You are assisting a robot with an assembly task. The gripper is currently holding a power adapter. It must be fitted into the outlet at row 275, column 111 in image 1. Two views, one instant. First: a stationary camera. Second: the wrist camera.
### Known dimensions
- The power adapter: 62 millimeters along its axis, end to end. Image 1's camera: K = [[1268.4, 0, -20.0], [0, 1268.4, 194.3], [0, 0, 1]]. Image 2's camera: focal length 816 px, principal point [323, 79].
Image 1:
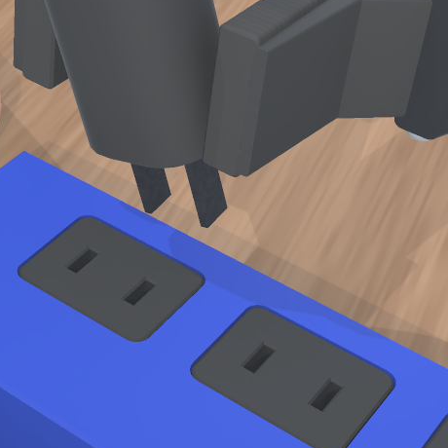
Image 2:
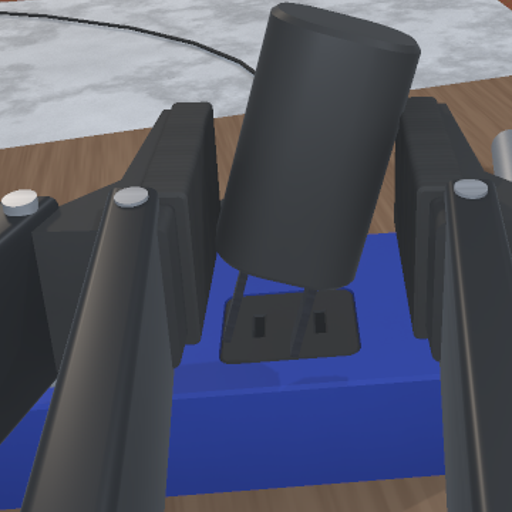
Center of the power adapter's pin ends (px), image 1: [186, 211]
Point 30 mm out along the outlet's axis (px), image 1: [124, 143]
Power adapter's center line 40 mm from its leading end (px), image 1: [133, 20]
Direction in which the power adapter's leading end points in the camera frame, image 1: [0.30, 0.80, 0.51]
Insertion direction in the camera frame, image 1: [-0.01, 0.77, 0.64]
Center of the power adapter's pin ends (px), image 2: [260, 341]
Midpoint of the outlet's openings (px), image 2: [289, 323]
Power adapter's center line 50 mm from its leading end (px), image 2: [329, 90]
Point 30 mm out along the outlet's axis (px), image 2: [279, 195]
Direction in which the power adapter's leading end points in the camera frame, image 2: [-0.25, 0.94, 0.22]
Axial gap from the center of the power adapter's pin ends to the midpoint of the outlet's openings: 8 mm
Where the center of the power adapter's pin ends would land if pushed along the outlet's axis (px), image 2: [264, 376]
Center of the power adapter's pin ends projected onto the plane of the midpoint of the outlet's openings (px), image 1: [181, 244]
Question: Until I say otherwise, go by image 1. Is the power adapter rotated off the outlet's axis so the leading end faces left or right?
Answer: Right
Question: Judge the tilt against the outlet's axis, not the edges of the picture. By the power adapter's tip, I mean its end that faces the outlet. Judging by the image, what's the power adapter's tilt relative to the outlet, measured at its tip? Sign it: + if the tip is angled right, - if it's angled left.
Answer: 19°
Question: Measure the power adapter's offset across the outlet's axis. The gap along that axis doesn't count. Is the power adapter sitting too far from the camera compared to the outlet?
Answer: Yes
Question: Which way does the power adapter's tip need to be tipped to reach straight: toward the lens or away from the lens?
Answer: Away from the lens, by 3°.
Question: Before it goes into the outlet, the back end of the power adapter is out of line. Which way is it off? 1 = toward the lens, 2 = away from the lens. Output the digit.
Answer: 2
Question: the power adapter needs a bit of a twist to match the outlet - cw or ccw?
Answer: ccw
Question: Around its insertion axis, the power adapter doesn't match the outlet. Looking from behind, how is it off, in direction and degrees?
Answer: Clockwise by 2°
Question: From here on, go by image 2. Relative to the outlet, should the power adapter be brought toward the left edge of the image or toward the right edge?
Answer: It should be brought toward the right edge.
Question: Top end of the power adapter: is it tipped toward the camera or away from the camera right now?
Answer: away
